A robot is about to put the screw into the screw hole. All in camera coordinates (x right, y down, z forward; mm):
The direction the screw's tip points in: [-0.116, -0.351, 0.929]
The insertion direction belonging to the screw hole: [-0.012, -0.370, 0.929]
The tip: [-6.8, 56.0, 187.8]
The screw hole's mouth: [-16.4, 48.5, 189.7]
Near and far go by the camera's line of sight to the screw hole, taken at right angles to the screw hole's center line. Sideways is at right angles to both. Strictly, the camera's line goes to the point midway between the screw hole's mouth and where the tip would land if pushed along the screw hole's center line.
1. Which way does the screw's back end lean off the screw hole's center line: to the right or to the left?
Right

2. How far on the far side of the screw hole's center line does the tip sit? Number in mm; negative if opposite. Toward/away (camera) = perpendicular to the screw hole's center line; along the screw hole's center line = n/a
5.4

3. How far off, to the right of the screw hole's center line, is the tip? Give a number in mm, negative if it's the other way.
10.0

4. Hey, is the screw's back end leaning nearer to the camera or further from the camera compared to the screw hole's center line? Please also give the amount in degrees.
1° nearer
